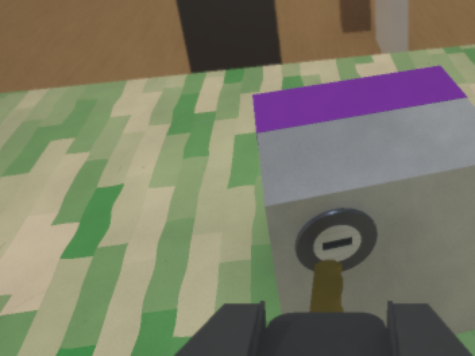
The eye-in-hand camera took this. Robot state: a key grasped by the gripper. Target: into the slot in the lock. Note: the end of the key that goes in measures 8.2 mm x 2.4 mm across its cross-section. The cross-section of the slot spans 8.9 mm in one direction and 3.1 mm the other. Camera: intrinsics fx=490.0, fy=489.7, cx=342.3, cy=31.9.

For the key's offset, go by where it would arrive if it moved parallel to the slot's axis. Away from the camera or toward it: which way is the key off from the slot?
away
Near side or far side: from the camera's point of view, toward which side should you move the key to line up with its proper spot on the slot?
Near side
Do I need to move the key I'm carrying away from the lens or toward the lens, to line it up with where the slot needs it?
I need to move it toward the lens.
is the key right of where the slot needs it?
no
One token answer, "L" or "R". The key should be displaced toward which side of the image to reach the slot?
R
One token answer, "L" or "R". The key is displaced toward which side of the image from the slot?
L
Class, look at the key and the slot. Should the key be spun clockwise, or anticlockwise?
anticlockwise
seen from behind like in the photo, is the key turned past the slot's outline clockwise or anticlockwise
clockwise
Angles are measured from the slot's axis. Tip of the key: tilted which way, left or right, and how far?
6.3° to the right
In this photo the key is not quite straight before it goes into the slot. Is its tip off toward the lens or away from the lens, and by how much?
Away from the lens, 28.1°
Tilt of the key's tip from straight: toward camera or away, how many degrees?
Away, 28.1°
